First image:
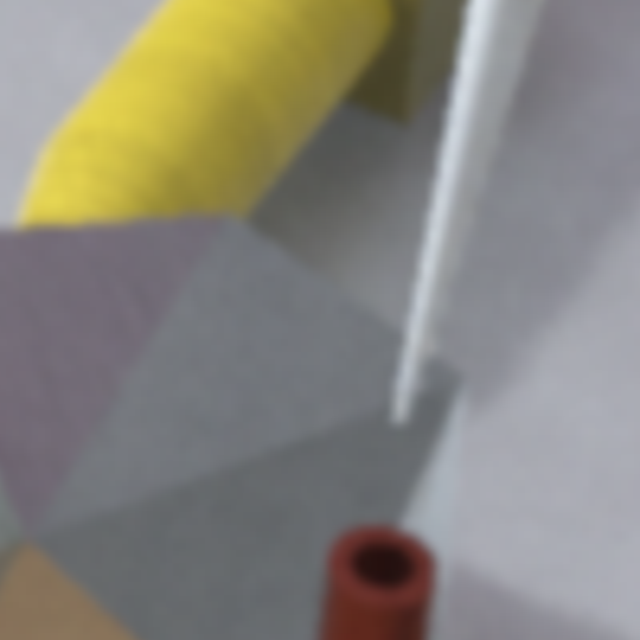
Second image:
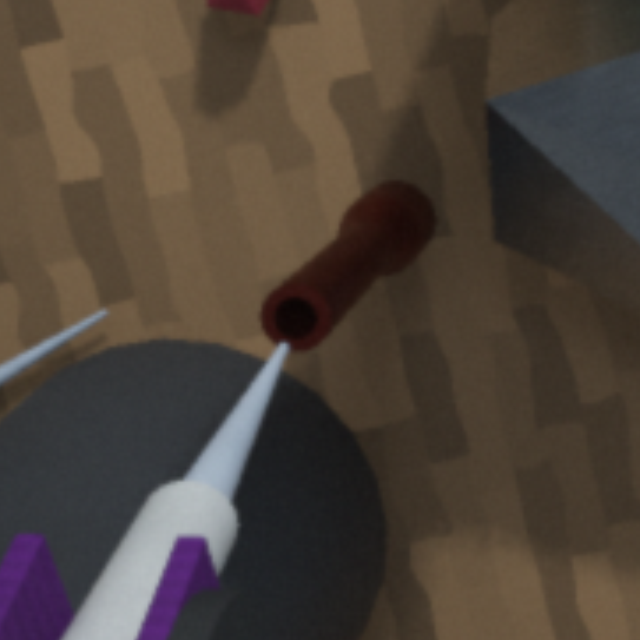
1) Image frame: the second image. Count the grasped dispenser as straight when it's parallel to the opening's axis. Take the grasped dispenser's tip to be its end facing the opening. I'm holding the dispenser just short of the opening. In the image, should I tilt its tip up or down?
Down
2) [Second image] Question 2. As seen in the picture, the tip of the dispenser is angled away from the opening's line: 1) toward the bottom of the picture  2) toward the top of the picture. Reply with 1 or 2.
2
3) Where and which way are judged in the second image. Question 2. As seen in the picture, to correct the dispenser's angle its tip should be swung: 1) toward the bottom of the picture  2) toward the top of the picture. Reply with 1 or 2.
1
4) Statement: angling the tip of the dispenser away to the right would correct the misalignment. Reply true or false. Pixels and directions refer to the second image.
true
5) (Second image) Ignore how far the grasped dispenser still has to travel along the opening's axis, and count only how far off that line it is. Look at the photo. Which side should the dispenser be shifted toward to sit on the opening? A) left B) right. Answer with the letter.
A
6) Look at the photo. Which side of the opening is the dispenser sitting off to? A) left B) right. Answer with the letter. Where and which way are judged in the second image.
B
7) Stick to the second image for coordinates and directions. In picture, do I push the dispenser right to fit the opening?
No
